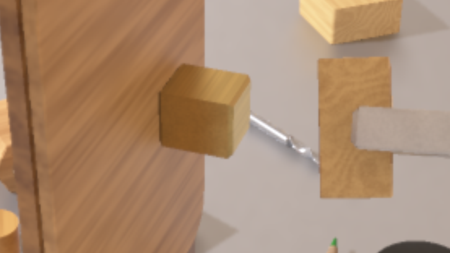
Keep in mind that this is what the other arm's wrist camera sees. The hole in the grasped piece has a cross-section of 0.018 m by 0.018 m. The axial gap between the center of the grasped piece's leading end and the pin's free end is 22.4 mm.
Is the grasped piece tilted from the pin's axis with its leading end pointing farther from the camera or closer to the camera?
Closer
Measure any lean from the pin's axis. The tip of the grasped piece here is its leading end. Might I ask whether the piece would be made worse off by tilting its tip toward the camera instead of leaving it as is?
Yes
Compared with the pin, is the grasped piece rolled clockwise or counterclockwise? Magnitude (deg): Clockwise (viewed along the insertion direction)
Clockwise, 33 degrees
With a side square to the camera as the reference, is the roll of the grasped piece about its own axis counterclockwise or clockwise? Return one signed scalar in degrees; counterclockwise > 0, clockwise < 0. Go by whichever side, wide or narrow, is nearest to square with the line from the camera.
-2
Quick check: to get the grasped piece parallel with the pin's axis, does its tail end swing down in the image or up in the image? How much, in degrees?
Down, 12 degrees
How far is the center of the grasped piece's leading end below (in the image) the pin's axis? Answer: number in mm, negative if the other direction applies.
-0.4
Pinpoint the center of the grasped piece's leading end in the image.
[324, 130]
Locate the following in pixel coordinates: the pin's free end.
[241, 117]
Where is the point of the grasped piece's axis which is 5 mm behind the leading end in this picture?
[343, 130]
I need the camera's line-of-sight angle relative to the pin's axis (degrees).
75 degrees
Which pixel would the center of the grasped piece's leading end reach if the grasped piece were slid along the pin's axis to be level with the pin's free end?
[242, 115]
